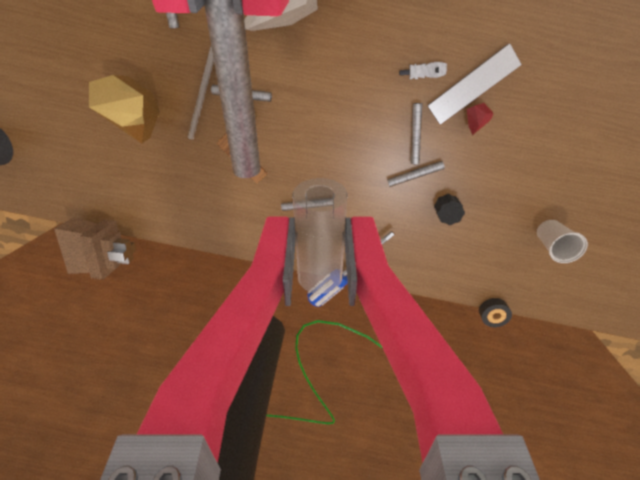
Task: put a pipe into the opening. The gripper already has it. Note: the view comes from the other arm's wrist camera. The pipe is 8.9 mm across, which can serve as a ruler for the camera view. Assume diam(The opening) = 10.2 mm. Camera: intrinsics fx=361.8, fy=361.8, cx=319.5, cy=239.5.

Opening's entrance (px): [319, 193]
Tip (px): [246, 170]
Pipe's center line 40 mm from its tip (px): [227, 33]
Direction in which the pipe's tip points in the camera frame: [-0.02, 0.71, 0.70]
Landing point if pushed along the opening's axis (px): [251, 199]
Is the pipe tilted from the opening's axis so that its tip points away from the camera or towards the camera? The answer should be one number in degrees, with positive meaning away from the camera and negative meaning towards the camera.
0.3
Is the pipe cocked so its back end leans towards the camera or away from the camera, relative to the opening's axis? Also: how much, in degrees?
Towards, 0.3°
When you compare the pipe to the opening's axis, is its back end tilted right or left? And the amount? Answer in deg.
Right, 1.2°
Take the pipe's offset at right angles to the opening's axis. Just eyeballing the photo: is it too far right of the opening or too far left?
It's too far left.
